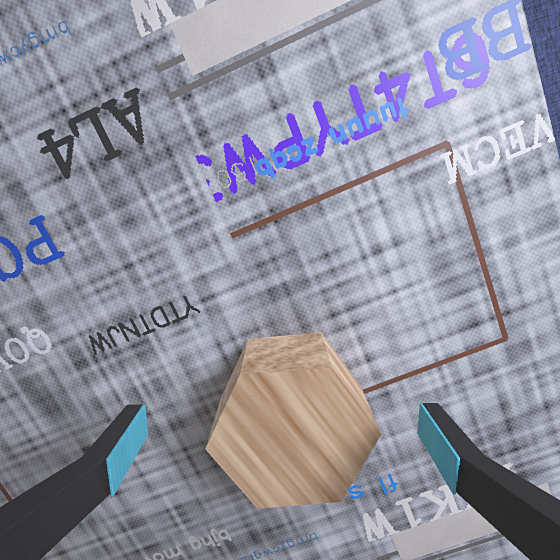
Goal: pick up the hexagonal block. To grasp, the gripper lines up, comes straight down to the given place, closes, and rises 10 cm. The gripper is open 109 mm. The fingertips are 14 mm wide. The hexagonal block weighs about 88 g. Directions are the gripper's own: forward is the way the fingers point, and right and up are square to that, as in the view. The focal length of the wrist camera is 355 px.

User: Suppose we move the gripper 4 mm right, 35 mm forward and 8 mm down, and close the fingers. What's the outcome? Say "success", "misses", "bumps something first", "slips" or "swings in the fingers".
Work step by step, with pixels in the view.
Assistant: Open fingertips: (181, 391) and (398, 390)
Their height above the table: 11 mm
Way in: clear.
The fingers overlap it by 29 mm from their tips.
Width at the pads: 73 mm
Once gripped, the pads press on it about 10° from head-on.
Weight: about 88 g
Center of mass: (291, 414), 7 mm horizontally from the middle of where it's gripped
The pads can hold that.
Answer: success

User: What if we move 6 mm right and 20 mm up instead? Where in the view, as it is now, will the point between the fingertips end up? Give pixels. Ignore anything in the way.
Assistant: (296, 372)

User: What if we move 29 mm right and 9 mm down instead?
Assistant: (353, 437)

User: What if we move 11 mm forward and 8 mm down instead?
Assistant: (282, 420)

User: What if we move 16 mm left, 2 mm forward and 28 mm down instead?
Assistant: (245, 474)

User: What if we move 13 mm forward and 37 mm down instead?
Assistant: (282, 472)

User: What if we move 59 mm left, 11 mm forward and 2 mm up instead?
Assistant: (144, 398)

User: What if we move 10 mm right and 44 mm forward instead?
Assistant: (301, 368)
